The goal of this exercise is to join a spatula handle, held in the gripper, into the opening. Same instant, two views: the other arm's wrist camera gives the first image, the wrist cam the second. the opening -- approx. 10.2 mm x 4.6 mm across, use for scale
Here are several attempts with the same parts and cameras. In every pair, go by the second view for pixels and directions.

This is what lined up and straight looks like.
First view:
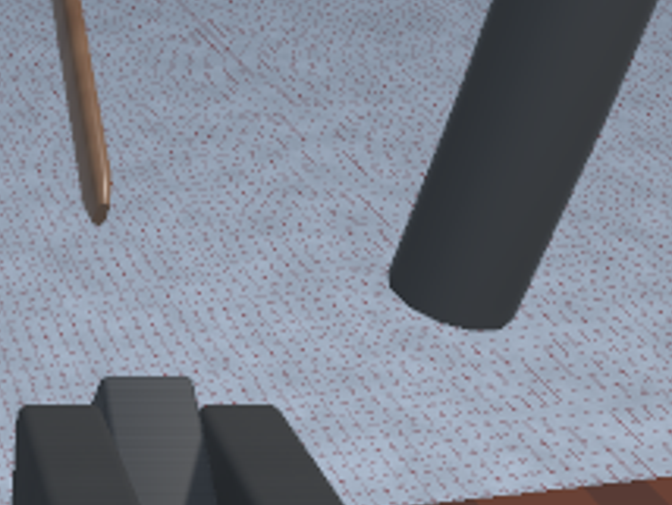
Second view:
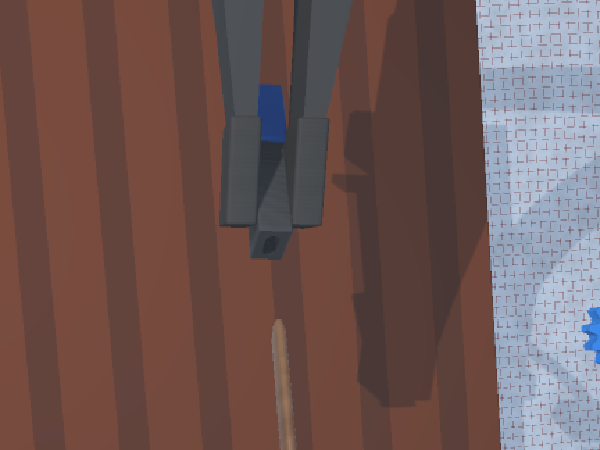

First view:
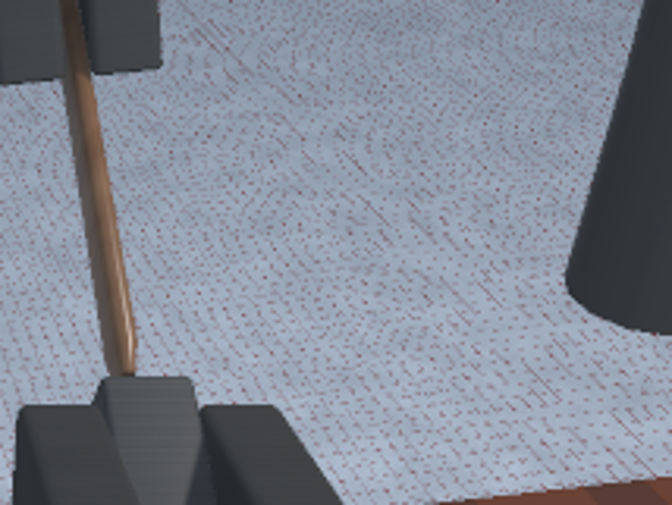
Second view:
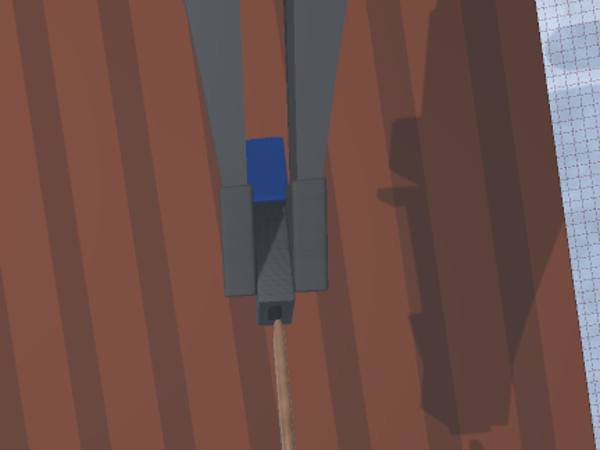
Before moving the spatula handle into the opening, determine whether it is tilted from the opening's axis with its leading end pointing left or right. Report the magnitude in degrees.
0.0°

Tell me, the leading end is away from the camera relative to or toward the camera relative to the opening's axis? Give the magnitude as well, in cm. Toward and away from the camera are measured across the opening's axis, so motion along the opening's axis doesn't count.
0.00 cm

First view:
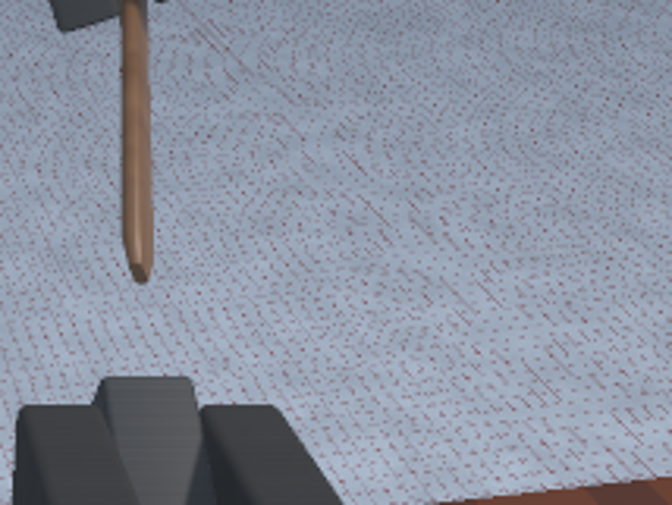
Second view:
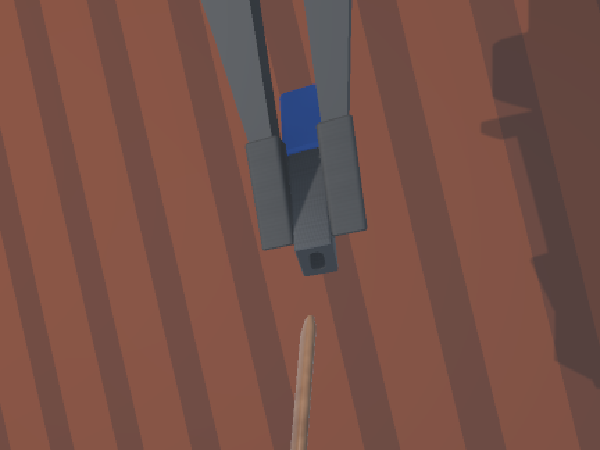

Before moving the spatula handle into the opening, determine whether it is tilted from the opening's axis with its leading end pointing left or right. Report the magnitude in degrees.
Right, 8.1°

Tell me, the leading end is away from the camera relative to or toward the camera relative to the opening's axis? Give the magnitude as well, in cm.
Away, 0.05 cm

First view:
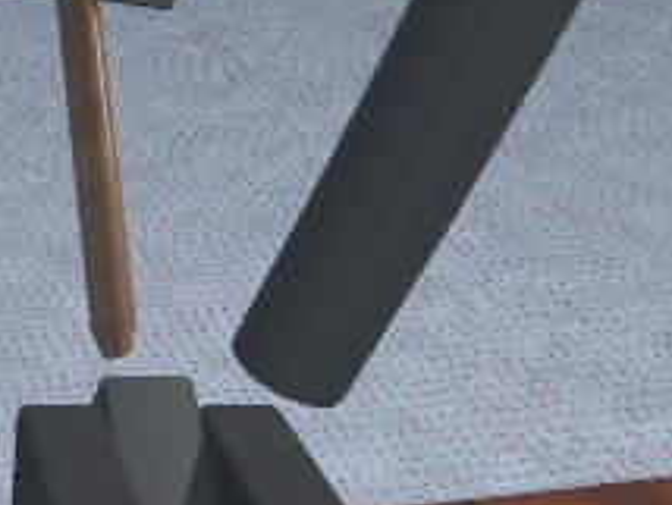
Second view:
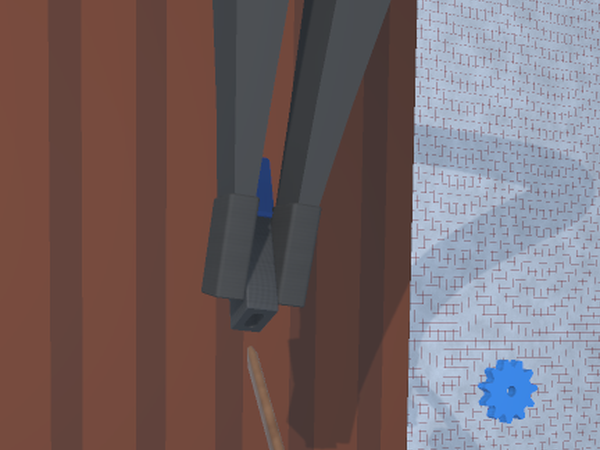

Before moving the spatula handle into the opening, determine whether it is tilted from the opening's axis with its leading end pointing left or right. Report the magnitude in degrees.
Left, 9.0°

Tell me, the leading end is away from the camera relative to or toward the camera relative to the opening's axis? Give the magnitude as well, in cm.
Away, 0.41 cm

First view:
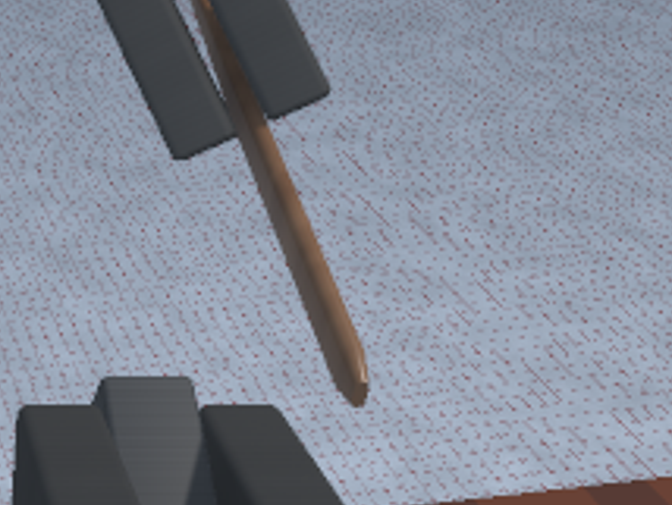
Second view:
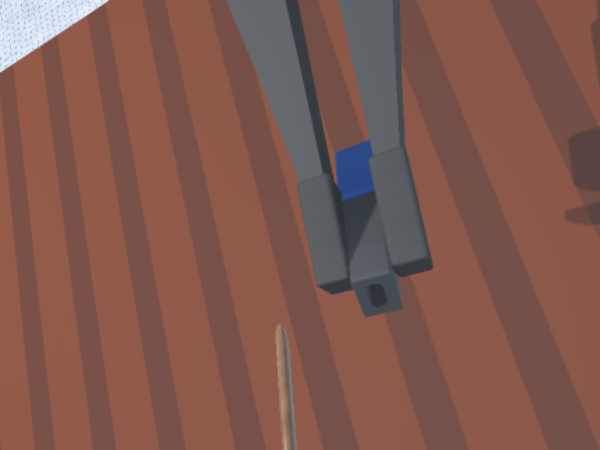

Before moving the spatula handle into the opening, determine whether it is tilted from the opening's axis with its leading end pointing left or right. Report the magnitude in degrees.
Left, 3.0°

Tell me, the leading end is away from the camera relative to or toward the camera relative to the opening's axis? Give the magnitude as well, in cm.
Away, 0.87 cm

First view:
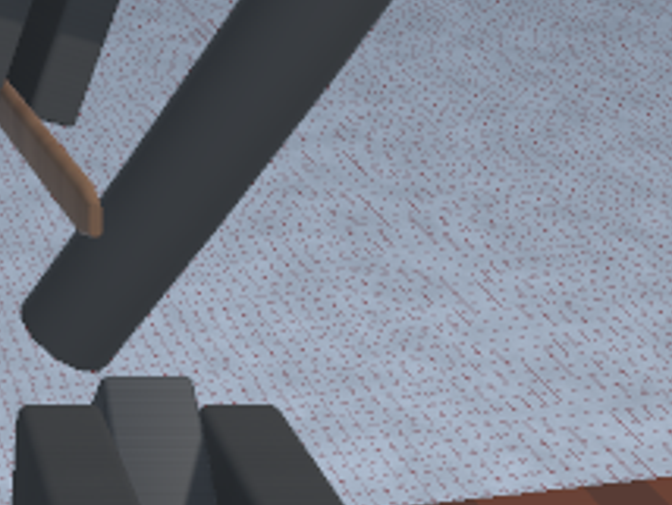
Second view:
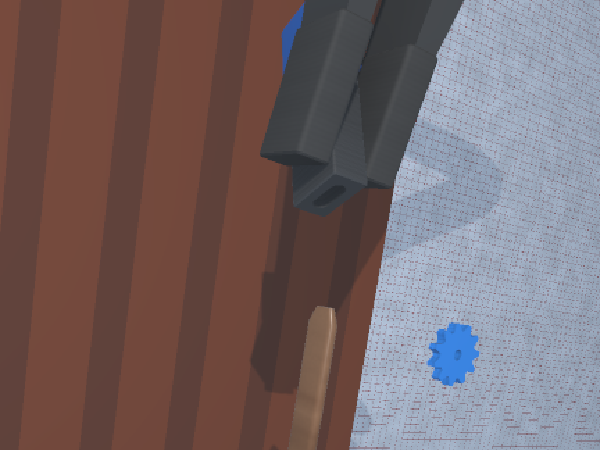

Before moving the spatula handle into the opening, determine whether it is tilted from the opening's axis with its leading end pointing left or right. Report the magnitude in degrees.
Right, 12.5°

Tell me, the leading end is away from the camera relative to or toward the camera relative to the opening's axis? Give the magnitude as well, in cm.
Away, 0.26 cm
